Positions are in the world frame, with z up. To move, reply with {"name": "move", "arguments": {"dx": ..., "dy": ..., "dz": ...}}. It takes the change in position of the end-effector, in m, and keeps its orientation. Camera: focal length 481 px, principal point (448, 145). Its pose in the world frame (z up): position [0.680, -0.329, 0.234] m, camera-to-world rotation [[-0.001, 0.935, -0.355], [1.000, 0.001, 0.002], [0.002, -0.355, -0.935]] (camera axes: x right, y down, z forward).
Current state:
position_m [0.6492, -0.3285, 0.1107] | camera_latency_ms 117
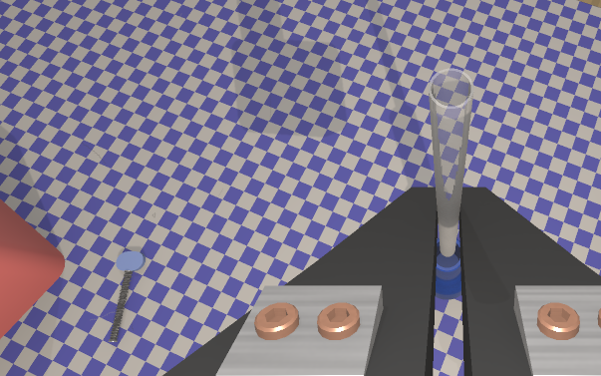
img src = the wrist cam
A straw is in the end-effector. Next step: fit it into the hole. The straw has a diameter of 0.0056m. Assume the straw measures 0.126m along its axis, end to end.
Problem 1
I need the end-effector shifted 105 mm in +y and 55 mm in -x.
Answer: {"name": "move", "arguments": {"dx": -0.0550, "dy": 0.1050, "dz": 0.0000}}

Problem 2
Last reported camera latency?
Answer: 117 ms
